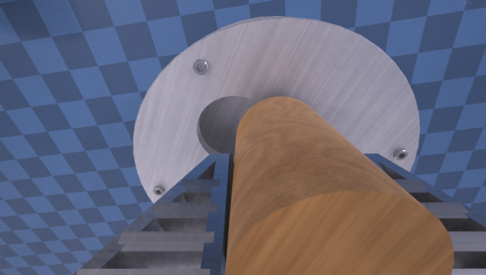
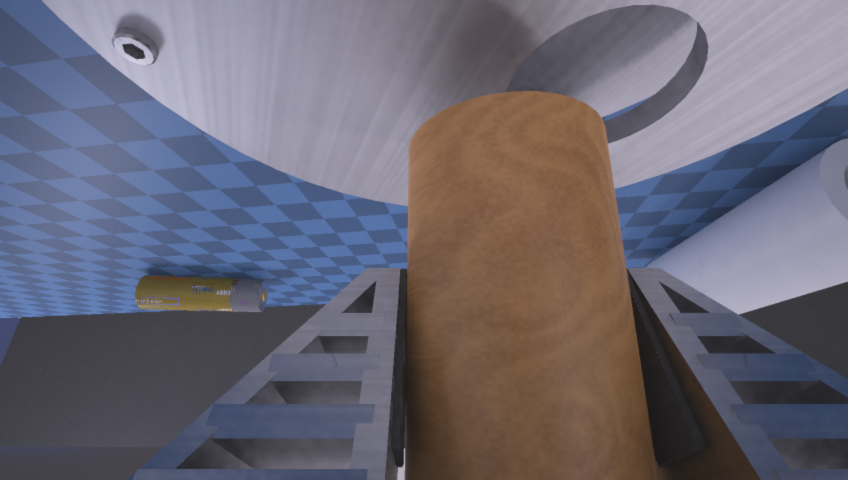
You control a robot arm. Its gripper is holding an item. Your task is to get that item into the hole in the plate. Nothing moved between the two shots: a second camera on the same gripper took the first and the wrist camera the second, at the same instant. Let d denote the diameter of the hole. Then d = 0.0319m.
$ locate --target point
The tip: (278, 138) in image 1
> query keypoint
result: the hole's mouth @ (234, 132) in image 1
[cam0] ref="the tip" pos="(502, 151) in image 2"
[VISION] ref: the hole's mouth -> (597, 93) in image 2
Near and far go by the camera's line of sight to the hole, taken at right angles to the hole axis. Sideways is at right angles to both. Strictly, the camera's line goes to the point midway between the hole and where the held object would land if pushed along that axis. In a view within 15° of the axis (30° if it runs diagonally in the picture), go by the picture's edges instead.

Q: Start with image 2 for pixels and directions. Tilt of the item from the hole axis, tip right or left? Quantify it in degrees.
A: Right, 3°
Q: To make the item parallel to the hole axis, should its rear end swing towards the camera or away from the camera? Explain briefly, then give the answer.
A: If it were straight, the item would be seen about 54° from end-on
It's seen about 62° from end-on
Its rear end leans 62 - 54 = 8° away from the camera, so its tip points towards the camera
=> Towards
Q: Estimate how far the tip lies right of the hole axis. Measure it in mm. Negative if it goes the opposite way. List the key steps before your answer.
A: Tip at (502, 151), hole at (597, 93)
Gap along the axis ≈ 10.1 mm
Pushed straight in, it lands at (497, 105)
Its miss has a component of 100.7 px left
Scale that way ≈ 6.1 px/mm
Offset = 100.7 / 6.1 = 16.5 mm
=> -16.5
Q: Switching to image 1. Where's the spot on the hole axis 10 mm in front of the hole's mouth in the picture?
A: (233, 145)
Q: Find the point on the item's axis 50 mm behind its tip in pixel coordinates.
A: (325, 256)
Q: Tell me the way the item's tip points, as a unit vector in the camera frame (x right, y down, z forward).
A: [0.00, -0.37, 0.93]
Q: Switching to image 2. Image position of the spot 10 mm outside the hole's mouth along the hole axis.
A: (608, 140)
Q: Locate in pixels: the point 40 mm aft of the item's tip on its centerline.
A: (518, 408)
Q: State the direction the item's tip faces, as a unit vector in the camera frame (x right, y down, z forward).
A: [0.00, -0.96, 0.28]
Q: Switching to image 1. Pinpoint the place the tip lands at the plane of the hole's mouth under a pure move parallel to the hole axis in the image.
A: (275, 126)
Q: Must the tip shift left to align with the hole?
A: Yes
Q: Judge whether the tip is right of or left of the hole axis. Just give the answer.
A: Right
